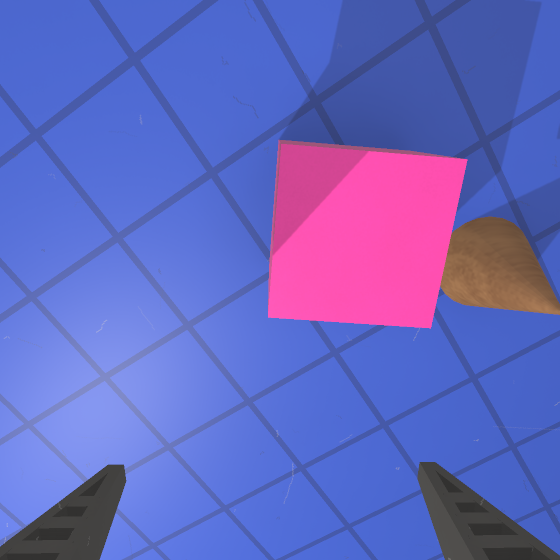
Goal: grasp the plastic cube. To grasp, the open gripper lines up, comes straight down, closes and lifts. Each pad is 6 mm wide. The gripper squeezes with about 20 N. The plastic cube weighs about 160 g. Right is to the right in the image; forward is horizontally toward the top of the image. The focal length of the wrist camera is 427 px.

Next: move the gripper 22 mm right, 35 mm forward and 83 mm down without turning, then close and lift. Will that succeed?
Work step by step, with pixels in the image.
Open fingertips: [230, 258] and [415, 258]
Their height above the table: 16 mm
Way in: clear.
The fingers overlap it by 41 mm from their tips.
Width at the pads: 58 mm
Once gripped, the pads press on it head-on.
Weight: about 160 g
Center of mass: [347, 224], 17 mm horizontally from the middle of where it's gripped
The pads can hold that.
Answer: Yes
